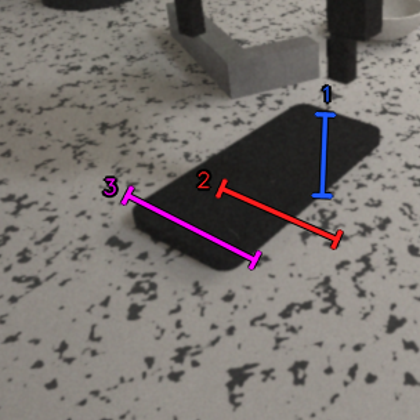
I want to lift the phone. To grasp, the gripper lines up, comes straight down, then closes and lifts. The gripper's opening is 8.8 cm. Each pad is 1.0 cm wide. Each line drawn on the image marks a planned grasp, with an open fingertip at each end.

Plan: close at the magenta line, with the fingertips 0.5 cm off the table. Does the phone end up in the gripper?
Yes.
